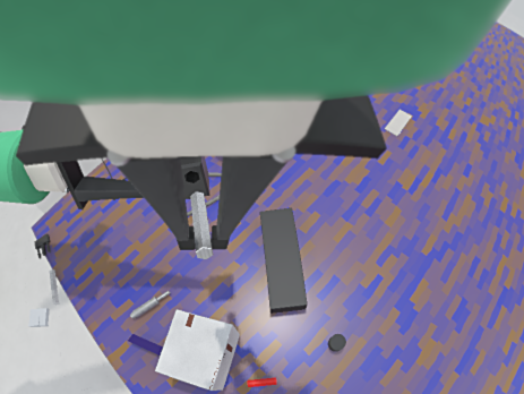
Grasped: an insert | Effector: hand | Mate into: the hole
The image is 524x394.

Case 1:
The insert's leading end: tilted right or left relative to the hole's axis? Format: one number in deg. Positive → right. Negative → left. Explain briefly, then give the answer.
Leading end at (197, 197)
50 mm back along its center line: (204, 250)
If it were straight, that would be at (198, 256)
The difference has a component of 5.8 px right
At about 1.82 px/mm, that's 5.8 / 1.82 = 3.2 mm
Its back end leans asin(3.2 / 50) = 4° that way, so its leading end points left
So: -4
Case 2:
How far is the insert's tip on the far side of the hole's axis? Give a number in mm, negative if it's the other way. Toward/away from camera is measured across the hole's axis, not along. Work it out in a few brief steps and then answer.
Leading end at (197, 197), hole at (192, 177)
Gap along the axis ≈ 14.5 mm
Pushed straight in, it lands at (197, 183)
Its miss has a component of 6.6 px farther from the camera
Scale that way ≈ 1.13 px/mm
Offset = 6.6 / 1.13 = 5.8 mm
So: 5.8
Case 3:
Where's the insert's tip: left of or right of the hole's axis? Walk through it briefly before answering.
Leading end at (197, 197), hole at (192, 177)
Gap along the axis ≈ 14.5 mm
Pushed straight in, it lands at (197, 183)
Its miss has a component of 5.4 px right
Scale that way ≈ 1.44 px/mm
Offset = 5.4 / 1.44 = 3.8 mm
So: Right
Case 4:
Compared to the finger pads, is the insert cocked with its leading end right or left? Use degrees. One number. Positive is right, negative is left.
-4
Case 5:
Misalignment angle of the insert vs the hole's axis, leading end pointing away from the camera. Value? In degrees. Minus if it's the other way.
6
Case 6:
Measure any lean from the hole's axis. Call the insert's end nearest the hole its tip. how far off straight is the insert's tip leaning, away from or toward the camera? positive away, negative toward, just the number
+6°
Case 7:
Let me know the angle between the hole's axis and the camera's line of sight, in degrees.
37 degrees
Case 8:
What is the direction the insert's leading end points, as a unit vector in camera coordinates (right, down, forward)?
[-0.09, -0.66, 0.74]
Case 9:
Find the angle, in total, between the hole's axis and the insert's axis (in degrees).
7 degrees
